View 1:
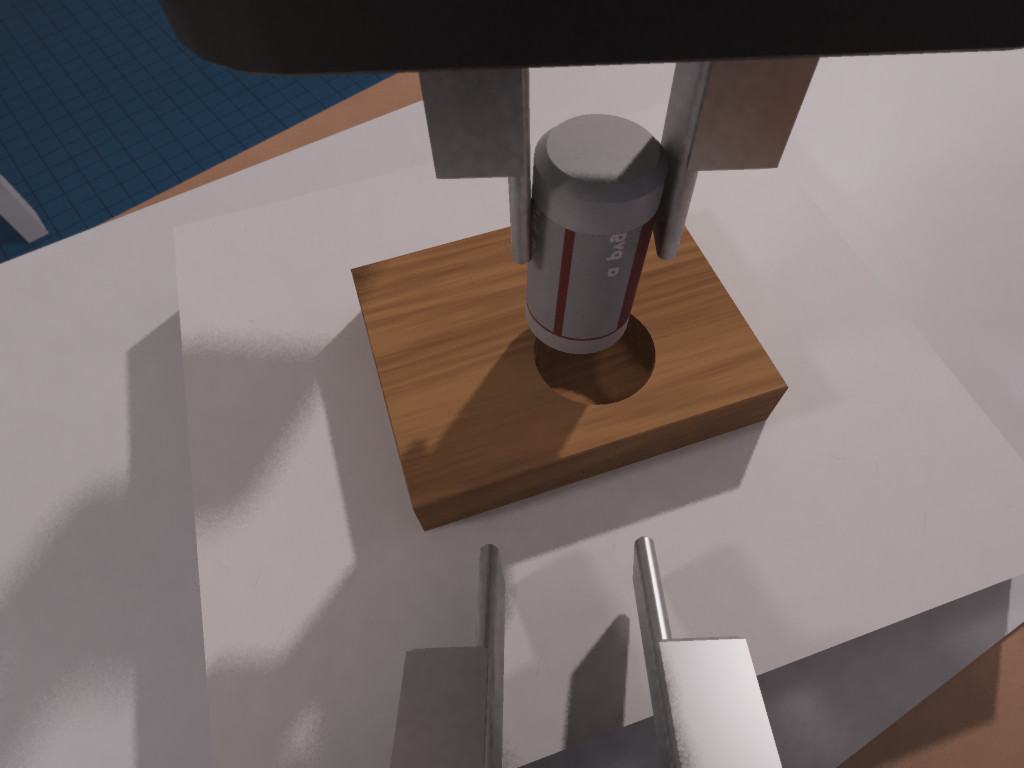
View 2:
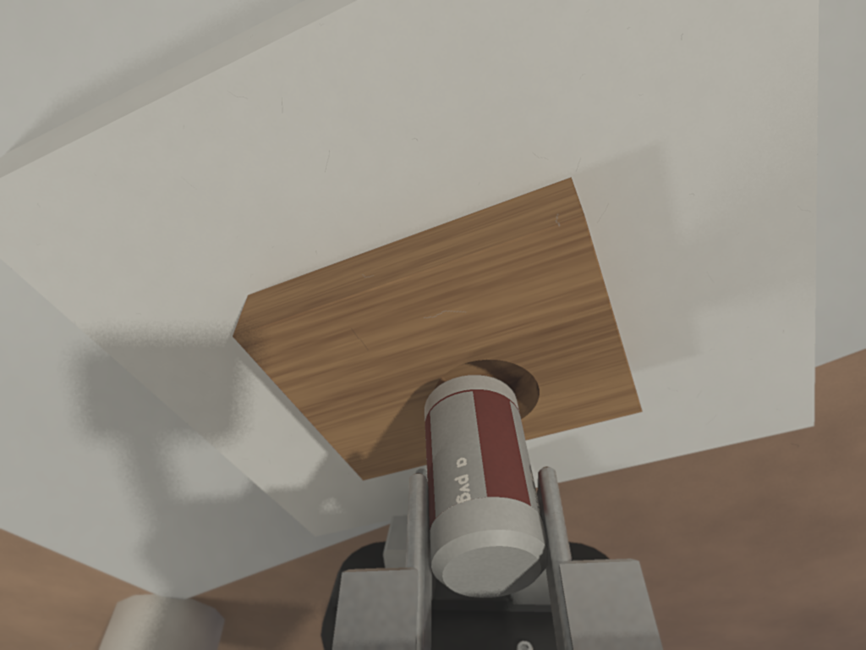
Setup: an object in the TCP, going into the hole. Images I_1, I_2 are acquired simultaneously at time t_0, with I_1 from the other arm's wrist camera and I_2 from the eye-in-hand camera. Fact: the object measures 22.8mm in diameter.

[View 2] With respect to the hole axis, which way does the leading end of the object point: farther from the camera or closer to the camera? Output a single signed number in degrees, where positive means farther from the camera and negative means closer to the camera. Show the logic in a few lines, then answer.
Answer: If it were straight, the object would be seen about 50° from end-on
It's seen about 47° from end-on
Its tail end leans 50 - 47 = 3° closer to the camera, so its leading end points farther from the camera
Answer: 3
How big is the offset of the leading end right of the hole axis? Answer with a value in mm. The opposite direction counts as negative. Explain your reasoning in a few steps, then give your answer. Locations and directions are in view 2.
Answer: Leading end at [470, 403], hole at [486, 396]
Gap along the axis ≈ 6.1 mm
Pushed straight in, it lands at [469, 384]
Its miss has a component of 16.4 px left
Scale that way ≈ 3.87 px/mm
Offset = 16.4 / 3.87 = 4.2 mm
Answer: -4.2
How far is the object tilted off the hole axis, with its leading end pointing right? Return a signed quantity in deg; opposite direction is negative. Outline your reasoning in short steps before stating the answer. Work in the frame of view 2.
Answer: Leading end at [470, 403]
30 mm back along its center line: [483, 507]
If it were straight, that would be at [476, 512]
The difference has a component of 7.8 px right
At about 4.78 px/mm, that's 7.8 / 4.78 = 1.6 mm
Its tail end leans asin(1.6 / 30) = 3° that way, so its leading end points left
Answer: -3
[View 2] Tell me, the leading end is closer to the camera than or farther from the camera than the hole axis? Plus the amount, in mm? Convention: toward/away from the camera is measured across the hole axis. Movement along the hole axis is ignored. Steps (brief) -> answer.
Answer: View 2: leading end at [470, 403], hole at [486, 396]
View 1: leading end at [575, 318], hole at [594, 351]
Let g be the gap along the axis, d the offset away from view 2's camera, and s the offset to the right in view 2
s ≈ -4.2 mm
In view 2 it looks 1.3 mm out along the axis: 0.76 g + 0.65 d + 0.01 s = 1.3
In view 1 it looks 6.8 mm out along the axis: 0.55 g - 0.82 d + 0.16 s = 6.8
Solving: g = 6.1 mm, d = -5.0 mm
Answer: 5.0 mm closer
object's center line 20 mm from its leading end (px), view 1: [586, 253]
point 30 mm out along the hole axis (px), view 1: [606, 263]
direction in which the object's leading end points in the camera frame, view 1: [-0.02, 0.55, 0.83]
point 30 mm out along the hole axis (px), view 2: [494, 499]
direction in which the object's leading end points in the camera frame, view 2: [-0.04, -0.62, 0.78]
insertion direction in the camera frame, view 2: [0.01, -0.67, 0.74]
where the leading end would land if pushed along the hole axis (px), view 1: [574, 333]
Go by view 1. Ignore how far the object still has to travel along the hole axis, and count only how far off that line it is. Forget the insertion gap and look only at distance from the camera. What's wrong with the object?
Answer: Too far from the camera.
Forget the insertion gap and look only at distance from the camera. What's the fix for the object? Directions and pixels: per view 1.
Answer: Move it toward the camera.
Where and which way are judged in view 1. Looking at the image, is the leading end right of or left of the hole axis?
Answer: left
